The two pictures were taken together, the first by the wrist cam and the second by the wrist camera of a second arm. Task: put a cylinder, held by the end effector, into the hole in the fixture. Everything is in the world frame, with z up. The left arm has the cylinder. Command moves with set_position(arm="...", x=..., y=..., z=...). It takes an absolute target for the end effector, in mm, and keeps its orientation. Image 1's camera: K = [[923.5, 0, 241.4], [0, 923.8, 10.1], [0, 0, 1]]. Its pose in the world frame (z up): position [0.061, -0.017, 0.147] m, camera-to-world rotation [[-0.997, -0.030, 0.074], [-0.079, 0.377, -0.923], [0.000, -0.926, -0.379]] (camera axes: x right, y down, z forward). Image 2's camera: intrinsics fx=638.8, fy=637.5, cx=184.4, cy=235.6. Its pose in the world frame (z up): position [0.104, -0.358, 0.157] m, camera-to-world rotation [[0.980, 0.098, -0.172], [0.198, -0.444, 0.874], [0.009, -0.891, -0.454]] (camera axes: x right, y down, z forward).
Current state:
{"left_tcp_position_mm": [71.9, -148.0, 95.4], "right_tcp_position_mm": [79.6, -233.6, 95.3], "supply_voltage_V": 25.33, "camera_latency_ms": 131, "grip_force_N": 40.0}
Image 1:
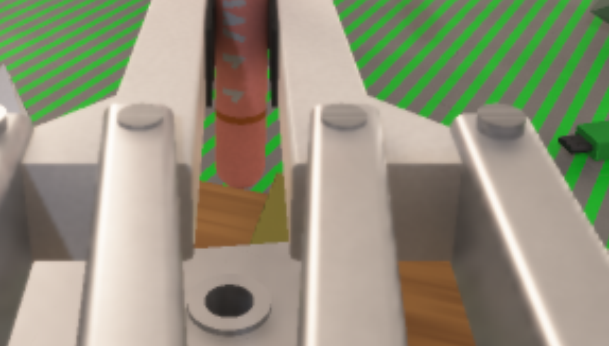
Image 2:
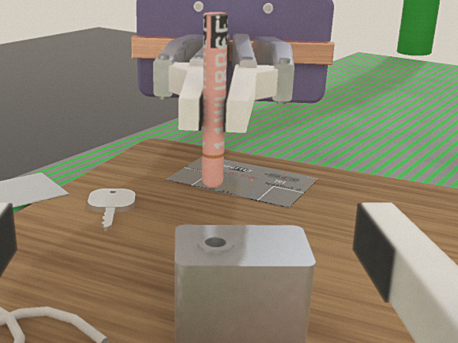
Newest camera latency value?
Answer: 131 ms
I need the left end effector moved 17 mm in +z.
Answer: set_position(arm="left", x=71.9, y=-148.0, z=112.4)
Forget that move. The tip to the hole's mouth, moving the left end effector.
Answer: set_position(arm="left", x=73.7, y=-147.9, z=72.6)
